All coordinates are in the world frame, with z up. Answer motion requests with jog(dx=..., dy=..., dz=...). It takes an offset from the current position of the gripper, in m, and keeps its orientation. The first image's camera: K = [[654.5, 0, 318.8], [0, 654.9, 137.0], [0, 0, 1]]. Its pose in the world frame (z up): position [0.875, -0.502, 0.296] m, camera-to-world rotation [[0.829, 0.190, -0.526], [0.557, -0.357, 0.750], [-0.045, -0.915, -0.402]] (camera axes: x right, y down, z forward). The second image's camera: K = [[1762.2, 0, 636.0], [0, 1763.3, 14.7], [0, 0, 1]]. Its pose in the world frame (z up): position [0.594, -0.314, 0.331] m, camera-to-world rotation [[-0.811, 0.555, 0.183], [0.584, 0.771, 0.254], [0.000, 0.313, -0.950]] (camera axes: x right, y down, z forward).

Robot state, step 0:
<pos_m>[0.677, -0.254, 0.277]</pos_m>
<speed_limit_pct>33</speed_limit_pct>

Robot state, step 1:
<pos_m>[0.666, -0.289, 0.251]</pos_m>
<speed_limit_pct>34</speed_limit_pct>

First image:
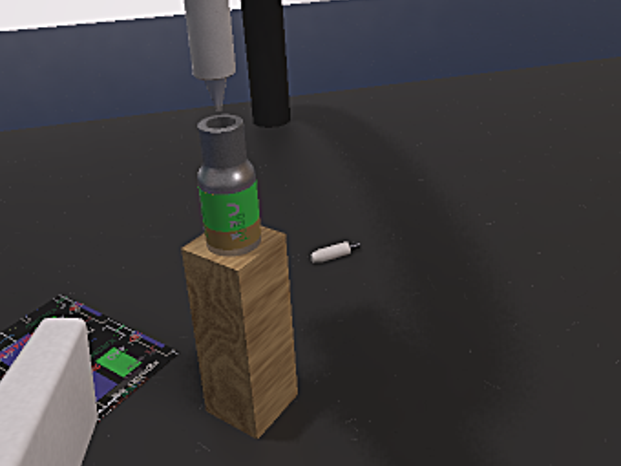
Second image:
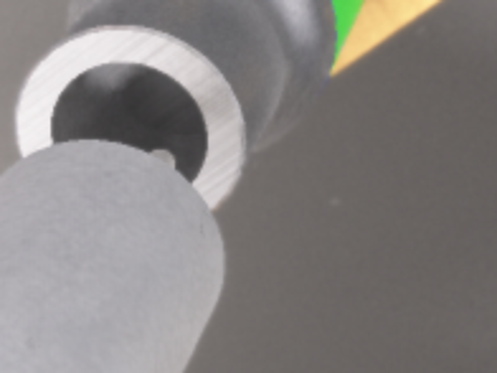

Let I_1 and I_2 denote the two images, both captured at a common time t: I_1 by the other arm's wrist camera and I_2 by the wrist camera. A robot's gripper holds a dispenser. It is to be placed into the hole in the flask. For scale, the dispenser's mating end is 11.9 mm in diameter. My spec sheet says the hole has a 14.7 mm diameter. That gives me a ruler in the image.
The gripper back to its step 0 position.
jog(dx=0.011, dy=0.035, dz=0.026)
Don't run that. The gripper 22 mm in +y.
jog(dx=0.000, dy=0.022, dz=0.000)
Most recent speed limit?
34%
